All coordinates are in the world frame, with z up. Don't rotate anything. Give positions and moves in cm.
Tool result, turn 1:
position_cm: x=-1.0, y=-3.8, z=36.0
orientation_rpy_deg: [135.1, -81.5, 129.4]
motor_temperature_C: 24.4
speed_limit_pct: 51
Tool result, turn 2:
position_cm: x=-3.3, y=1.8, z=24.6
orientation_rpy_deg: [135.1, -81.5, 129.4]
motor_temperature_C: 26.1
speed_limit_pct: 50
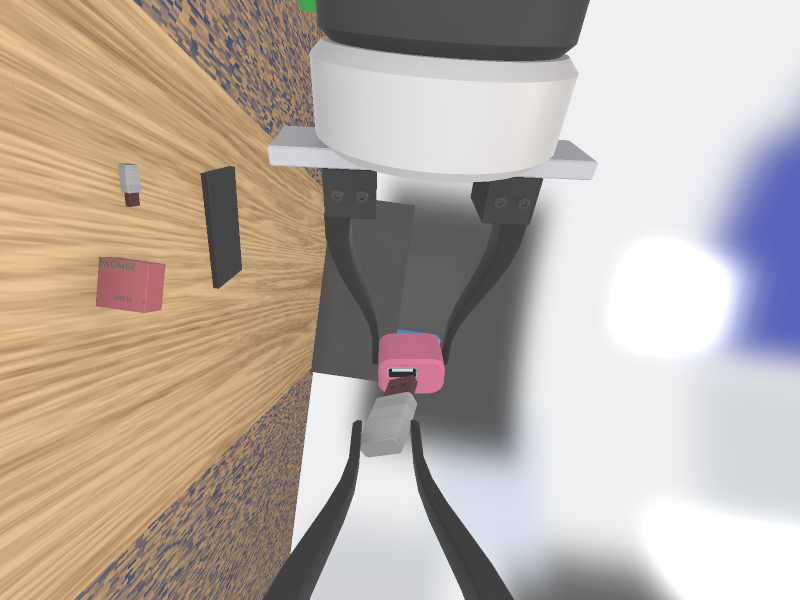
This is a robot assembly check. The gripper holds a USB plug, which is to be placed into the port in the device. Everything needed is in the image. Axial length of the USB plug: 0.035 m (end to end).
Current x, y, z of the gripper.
x=-3.3, y=1.8, z=24.6
